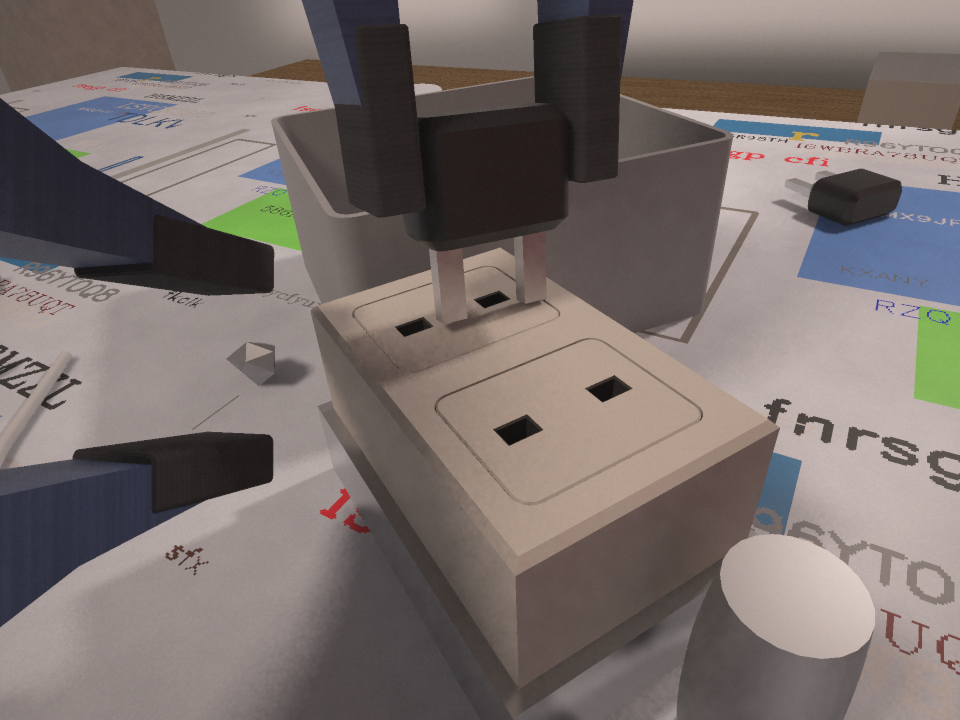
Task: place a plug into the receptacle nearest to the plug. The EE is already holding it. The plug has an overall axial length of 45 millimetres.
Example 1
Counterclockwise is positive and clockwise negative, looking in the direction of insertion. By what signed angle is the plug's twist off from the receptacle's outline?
-3°
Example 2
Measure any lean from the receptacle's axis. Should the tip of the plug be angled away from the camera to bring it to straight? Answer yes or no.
yes
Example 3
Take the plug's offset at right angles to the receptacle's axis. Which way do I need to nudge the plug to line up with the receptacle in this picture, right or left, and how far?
Left, 9 mm
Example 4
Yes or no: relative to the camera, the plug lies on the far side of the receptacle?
No
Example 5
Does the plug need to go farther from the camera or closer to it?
Farther from the camera, by 3 mm.
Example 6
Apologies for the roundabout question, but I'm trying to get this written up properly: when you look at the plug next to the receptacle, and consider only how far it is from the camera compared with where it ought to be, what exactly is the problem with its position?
It's too close to the camera
